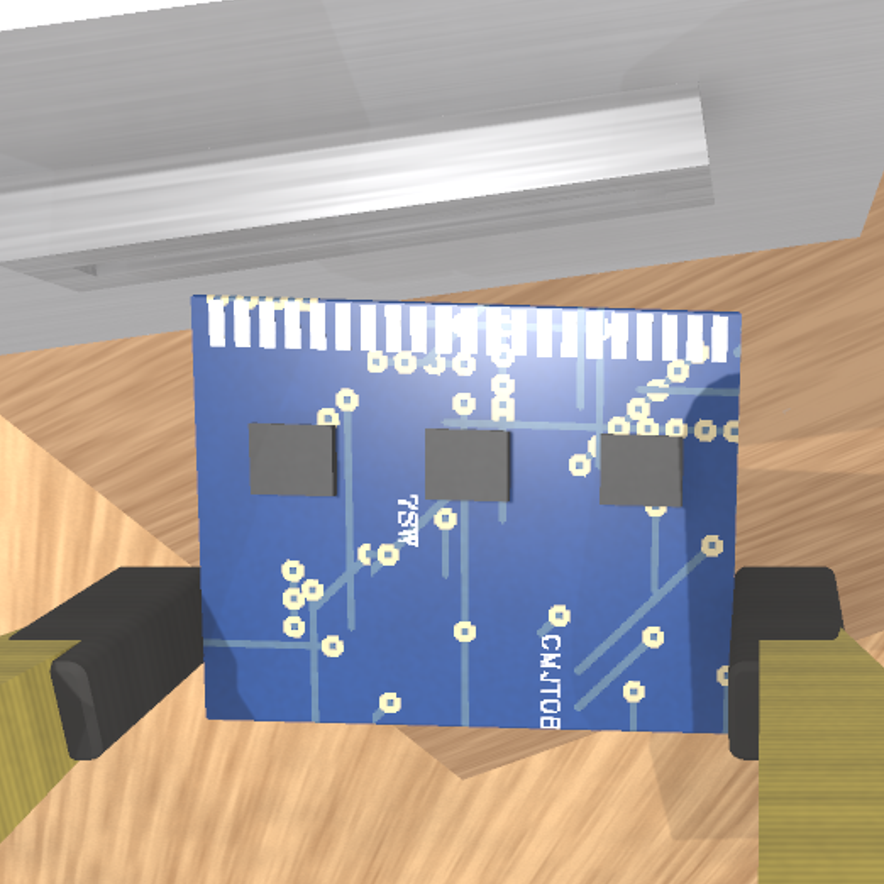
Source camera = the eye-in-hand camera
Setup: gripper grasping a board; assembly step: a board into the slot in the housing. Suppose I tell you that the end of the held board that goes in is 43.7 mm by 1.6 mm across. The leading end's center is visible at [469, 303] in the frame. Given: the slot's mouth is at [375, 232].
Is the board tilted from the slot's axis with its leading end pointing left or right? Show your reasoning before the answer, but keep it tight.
Leading end at [469, 303]
30 mm back along its center line: [470, 669]
If it were straight, that would be at [522, 673]
The difference has a component of 50.2 px left
At about 12.52 px/mm, that's 50.2 / 12.52 = 4.0 mm
Its rear end leans asin(4.0 / 30) = 8° that way, so its leading end points right
Answer: right
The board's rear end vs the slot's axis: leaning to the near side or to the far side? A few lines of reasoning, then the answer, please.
If it were straight, the board would be seen about 78° from end-on
It's seen about 86° from end-on
Its rear end leans 86 - 78 = 8° to the far side, so its leading end points to the near side
Answer: far side
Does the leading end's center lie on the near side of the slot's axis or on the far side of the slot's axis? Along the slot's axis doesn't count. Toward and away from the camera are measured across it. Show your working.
Leading end at [469, 303], slot at [375, 232]
Gap along the axis ≈ 5.8 mm
Pushed straight in, it lands at [459, 232]
Its miss has a component of 5.2 px to the far side
Scale that way ≈ 3.61 px/mm
Offset = 5.2 / 3.61 = 1.4 mm
Answer: far side
